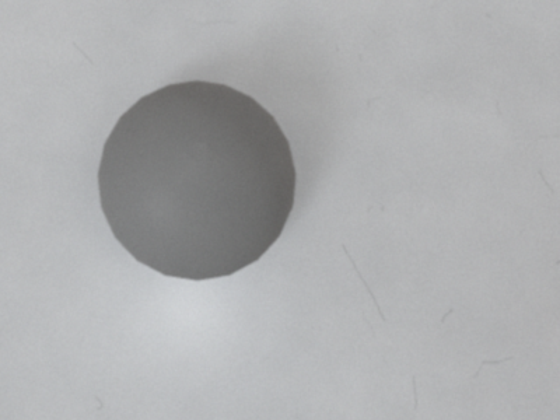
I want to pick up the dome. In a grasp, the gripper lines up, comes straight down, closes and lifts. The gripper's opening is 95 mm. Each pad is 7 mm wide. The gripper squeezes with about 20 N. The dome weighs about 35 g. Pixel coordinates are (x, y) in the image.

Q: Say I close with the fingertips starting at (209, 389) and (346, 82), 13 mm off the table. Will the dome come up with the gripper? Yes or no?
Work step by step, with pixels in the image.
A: Way in: clear.
The fingers overlap it by 4 mm from their tips.
They only catch its edge, so the first finger pushes it aside.
Answer: No
